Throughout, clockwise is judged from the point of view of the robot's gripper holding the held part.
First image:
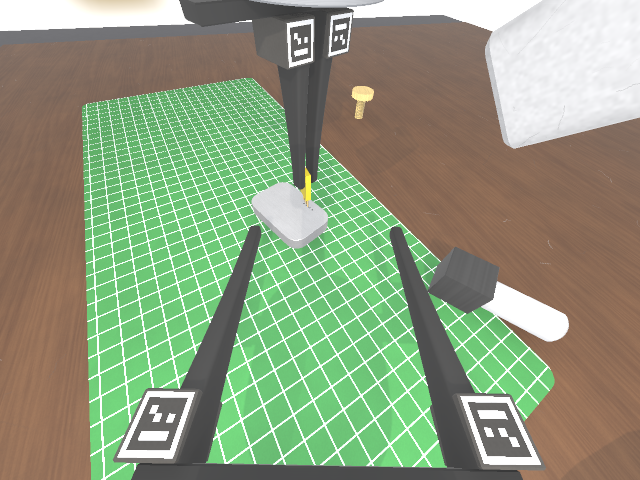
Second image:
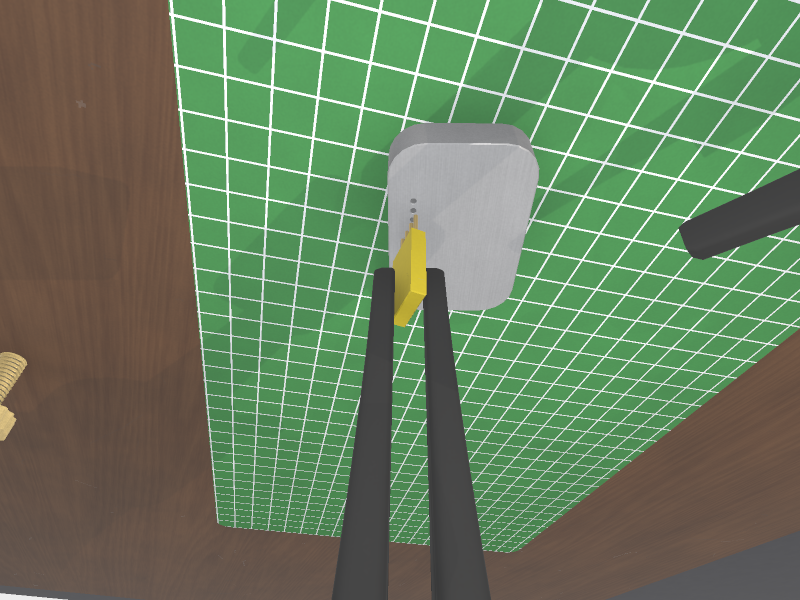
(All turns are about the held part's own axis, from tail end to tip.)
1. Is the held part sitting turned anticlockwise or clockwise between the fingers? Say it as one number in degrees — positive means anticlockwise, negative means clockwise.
-22
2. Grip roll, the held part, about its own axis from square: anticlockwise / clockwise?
Clockwise
